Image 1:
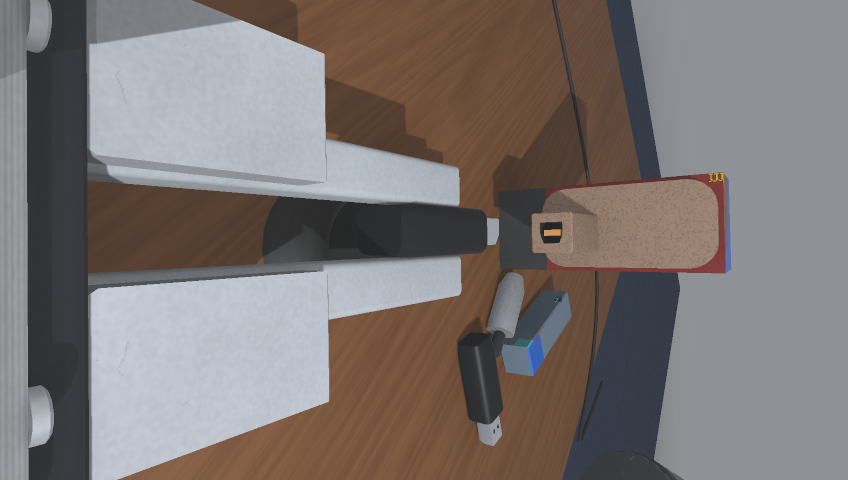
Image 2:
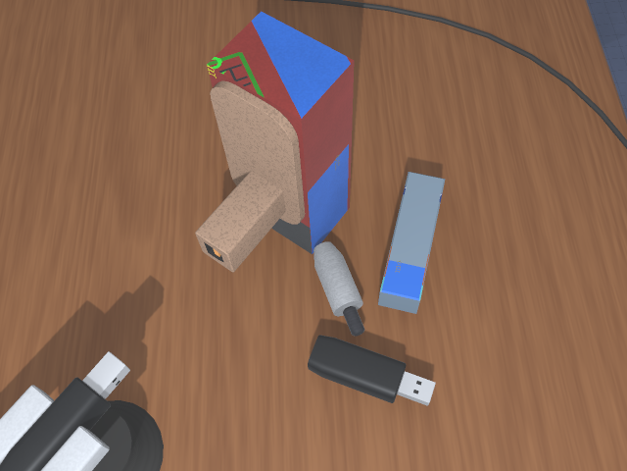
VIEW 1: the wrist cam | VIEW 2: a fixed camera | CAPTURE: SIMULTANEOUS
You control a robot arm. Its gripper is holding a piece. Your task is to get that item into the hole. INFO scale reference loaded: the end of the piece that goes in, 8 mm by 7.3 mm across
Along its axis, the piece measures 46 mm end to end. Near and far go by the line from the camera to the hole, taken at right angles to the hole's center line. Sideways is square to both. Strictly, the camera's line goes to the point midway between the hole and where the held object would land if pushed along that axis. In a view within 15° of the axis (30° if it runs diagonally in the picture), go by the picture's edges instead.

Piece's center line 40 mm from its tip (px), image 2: (29, 464)
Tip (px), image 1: (486, 232)
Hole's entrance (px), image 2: (214, 253)
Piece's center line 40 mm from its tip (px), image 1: (397, 230)
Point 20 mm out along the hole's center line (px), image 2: (176, 295)
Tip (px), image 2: (120, 361)
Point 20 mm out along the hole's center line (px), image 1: (528, 232)
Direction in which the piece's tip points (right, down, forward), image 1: [0.59, 0.00, 0.81]
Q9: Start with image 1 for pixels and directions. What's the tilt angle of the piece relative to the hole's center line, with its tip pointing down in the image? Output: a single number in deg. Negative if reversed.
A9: 0.0
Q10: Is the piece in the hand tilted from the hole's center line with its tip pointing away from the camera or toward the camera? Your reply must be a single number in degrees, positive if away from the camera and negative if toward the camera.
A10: +0.1
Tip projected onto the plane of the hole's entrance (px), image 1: (550, 233)
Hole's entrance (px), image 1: (551, 232)
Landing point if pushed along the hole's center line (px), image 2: (214, 253)
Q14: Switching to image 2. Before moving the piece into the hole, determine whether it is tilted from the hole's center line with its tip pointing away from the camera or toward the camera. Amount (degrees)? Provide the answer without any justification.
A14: Away, 0.1°
